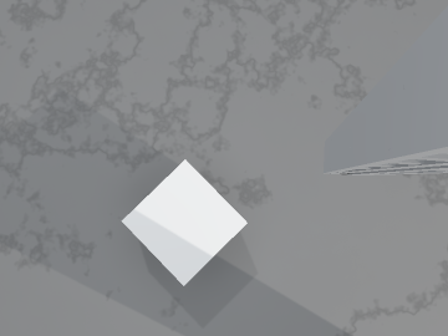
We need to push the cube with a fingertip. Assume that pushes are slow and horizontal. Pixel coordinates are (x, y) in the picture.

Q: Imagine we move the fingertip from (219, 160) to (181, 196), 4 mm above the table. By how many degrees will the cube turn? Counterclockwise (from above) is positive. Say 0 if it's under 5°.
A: 31
